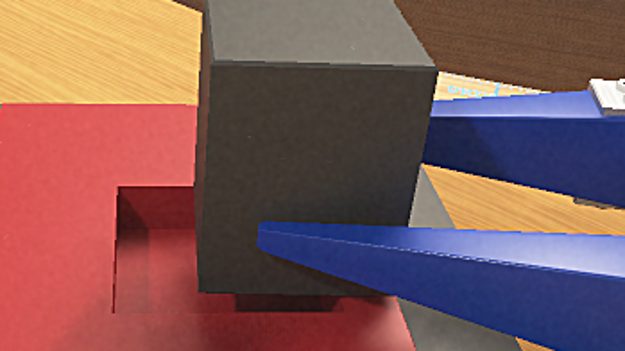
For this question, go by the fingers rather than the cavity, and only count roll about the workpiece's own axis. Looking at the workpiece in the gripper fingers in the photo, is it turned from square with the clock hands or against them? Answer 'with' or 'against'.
against
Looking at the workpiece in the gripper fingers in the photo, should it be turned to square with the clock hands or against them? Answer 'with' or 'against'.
with
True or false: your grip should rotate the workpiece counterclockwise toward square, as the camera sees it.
False
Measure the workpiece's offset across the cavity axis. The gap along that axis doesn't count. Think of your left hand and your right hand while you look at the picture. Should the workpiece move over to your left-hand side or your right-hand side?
It should move over to the left-hand side.
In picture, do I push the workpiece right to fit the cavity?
No
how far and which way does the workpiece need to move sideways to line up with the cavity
16.8 mm left
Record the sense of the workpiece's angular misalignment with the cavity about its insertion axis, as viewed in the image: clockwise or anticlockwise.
clockwise
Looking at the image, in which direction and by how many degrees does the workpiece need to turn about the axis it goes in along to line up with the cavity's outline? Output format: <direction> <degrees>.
counterclockwise 1.8
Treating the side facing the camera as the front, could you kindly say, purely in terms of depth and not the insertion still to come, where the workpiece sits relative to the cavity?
Behind it
